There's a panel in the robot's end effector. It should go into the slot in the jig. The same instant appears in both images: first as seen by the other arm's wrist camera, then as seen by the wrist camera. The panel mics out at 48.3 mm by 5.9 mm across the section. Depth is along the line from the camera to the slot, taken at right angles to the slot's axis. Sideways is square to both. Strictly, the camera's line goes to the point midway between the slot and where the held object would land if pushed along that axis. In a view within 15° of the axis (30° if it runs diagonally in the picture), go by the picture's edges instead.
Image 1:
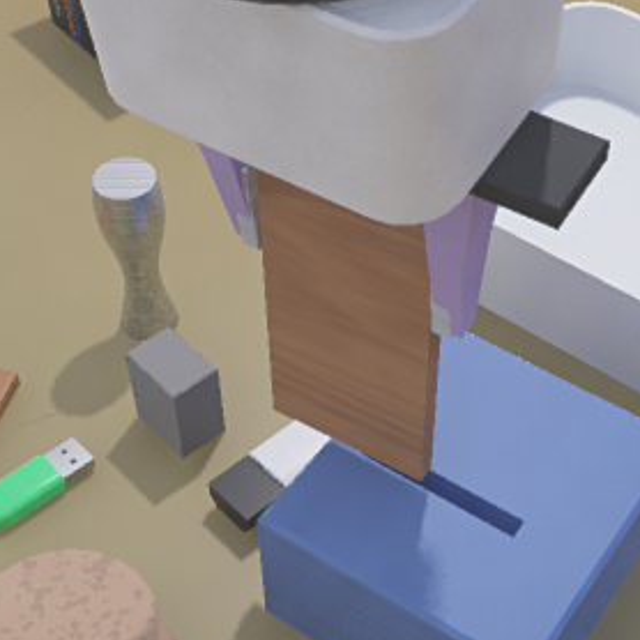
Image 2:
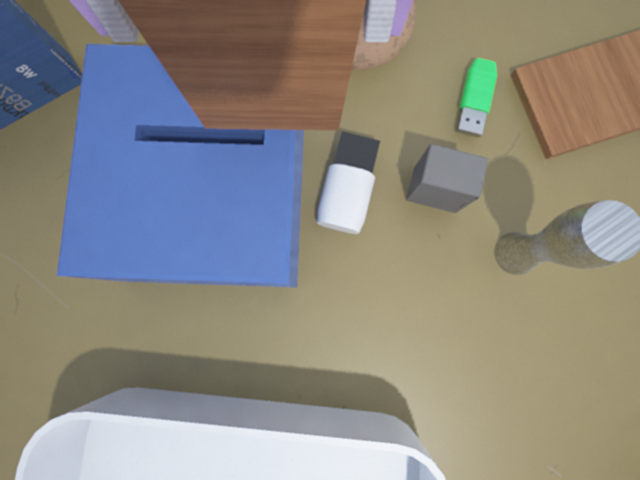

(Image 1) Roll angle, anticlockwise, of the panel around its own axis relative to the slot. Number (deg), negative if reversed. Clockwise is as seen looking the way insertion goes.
2
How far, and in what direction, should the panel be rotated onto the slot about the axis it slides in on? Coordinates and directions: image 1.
2 degrees clockwise
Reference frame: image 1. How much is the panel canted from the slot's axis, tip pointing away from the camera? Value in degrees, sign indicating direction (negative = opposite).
-4
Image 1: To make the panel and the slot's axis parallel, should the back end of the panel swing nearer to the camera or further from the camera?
nearer
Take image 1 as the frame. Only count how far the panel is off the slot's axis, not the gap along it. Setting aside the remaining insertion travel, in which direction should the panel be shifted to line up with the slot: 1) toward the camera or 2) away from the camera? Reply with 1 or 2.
1
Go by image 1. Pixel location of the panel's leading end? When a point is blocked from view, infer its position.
(350, 438)
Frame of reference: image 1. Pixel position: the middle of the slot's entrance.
(442, 487)
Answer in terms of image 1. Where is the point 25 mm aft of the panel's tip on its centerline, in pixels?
(350, 375)
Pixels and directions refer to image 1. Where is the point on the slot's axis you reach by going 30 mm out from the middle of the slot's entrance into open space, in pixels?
(449, 419)
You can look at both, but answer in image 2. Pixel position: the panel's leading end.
(272, 121)
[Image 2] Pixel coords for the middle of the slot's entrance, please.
(199, 134)
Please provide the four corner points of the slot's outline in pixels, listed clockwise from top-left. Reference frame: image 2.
(136, 124), (264, 128), (263, 145), (134, 140)
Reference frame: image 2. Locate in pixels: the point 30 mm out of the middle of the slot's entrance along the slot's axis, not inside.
(169, 94)
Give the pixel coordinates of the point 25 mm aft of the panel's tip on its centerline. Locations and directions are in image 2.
(265, 89)
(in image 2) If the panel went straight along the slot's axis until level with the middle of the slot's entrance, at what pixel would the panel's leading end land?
(274, 128)
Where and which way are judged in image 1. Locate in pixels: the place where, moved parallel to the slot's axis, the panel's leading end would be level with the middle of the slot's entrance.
(350, 449)
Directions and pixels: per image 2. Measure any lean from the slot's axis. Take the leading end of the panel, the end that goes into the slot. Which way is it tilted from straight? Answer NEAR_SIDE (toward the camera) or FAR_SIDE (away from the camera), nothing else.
FAR_SIDE
